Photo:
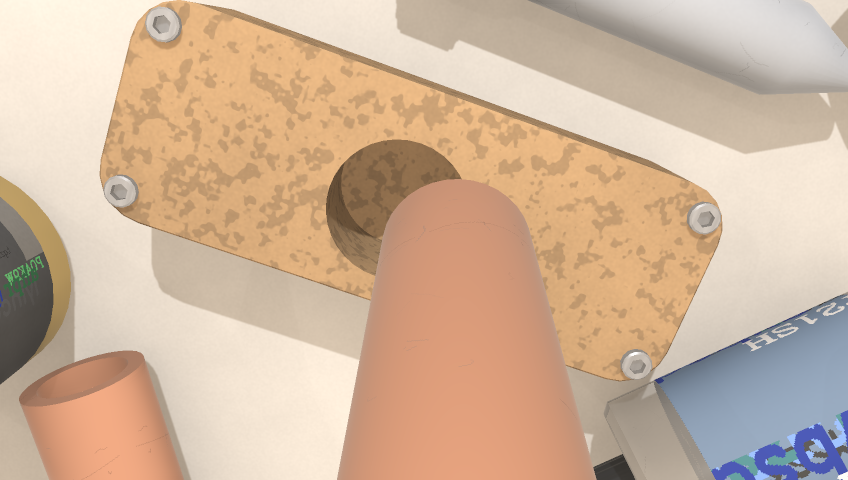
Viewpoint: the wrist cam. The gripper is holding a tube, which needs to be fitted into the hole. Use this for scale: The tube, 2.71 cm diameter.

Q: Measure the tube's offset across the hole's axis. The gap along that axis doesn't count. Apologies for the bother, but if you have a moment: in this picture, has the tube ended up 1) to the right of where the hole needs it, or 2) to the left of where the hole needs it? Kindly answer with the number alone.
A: 1
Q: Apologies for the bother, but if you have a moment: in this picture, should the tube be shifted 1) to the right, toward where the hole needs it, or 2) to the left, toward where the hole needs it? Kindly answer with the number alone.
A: 2
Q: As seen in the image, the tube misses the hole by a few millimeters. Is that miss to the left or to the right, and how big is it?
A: To the right, 11.0 mm
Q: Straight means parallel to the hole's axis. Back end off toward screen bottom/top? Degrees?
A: Toward screen bottom, 9°
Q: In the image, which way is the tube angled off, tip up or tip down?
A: Tip up
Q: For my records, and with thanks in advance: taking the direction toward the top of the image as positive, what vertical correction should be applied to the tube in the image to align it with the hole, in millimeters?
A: +4.7 mm
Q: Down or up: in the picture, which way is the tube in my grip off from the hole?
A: down
